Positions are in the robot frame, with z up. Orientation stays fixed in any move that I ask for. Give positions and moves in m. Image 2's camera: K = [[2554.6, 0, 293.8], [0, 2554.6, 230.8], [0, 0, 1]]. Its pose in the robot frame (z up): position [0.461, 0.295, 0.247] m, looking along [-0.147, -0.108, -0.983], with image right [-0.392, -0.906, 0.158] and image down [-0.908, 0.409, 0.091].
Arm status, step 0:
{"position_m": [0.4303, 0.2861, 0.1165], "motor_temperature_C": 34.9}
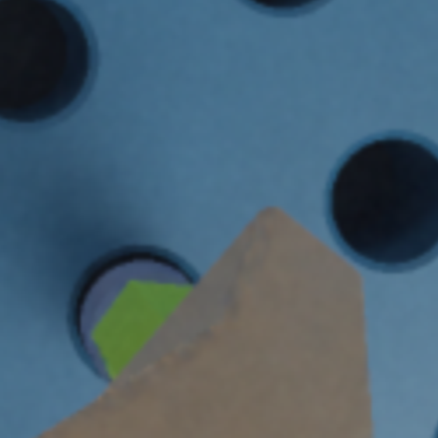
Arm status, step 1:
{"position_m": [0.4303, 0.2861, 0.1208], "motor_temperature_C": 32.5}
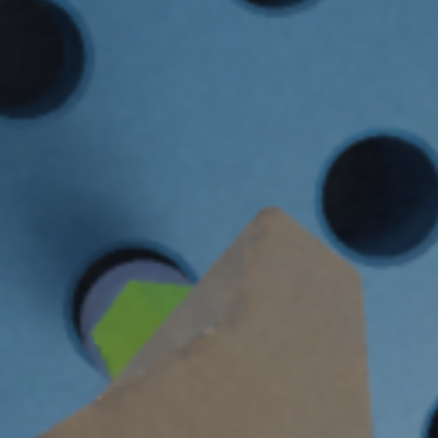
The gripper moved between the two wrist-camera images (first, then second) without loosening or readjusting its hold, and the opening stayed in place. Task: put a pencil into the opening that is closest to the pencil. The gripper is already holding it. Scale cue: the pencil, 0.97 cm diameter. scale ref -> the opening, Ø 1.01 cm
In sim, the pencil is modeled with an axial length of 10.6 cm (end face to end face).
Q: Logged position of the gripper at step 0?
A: [0.4303, 0.2861, 0.1165]

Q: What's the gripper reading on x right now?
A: 0.4303

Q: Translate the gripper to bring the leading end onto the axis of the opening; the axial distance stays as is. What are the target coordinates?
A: [0.4303, 0.2860, 0.1208]

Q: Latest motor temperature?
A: 32.5 C
